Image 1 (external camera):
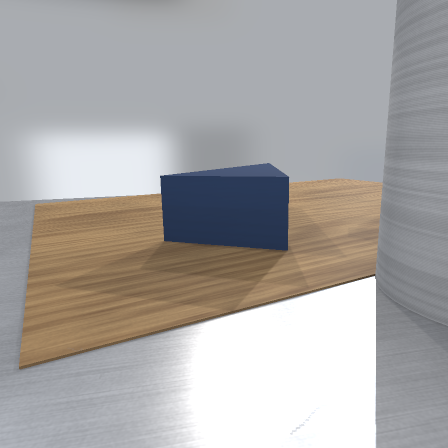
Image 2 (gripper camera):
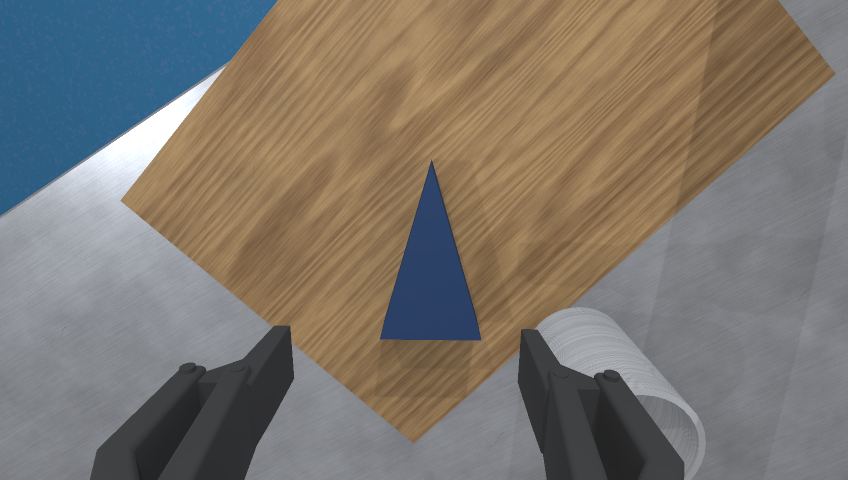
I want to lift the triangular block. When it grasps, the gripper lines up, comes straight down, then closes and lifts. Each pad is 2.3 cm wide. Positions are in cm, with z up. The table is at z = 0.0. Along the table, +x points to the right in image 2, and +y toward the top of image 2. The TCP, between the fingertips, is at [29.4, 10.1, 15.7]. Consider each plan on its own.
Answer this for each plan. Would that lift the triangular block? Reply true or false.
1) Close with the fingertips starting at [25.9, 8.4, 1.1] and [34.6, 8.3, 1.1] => true
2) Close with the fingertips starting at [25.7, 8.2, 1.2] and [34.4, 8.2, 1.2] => true
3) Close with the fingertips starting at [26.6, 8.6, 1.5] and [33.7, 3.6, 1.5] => true
